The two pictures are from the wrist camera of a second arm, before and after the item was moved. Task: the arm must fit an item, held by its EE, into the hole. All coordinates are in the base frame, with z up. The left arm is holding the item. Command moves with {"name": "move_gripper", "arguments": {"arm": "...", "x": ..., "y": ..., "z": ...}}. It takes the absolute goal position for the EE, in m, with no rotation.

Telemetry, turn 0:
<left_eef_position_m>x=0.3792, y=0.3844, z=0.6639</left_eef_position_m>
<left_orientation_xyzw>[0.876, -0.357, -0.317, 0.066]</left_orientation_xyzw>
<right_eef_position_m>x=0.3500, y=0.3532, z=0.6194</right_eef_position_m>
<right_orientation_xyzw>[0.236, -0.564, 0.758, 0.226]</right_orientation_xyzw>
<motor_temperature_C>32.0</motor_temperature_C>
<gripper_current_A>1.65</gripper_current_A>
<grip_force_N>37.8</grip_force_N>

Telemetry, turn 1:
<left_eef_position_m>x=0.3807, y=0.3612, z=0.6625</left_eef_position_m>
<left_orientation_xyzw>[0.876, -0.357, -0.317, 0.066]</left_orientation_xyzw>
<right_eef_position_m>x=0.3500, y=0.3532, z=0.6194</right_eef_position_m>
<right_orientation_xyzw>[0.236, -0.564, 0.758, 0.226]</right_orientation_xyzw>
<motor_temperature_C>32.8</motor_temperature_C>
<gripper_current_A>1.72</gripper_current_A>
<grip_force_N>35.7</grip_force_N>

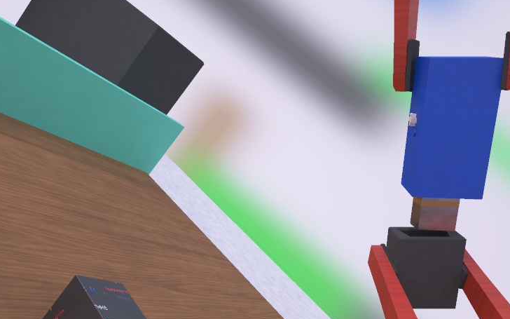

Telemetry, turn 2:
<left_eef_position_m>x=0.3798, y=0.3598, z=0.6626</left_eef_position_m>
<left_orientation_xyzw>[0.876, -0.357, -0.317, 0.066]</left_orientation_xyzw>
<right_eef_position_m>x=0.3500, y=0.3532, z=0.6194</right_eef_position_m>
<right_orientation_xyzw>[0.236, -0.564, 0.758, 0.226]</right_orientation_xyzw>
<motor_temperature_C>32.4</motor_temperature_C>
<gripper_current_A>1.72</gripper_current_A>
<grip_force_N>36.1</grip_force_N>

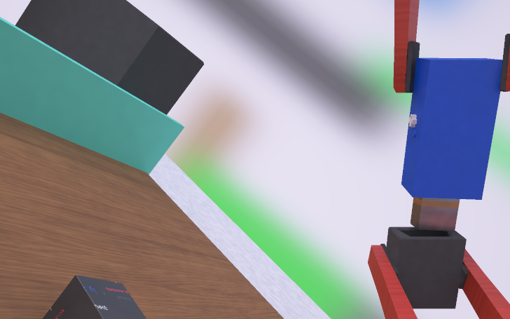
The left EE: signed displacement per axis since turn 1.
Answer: x=-0.0009, y=-0.0014, z=0.0001
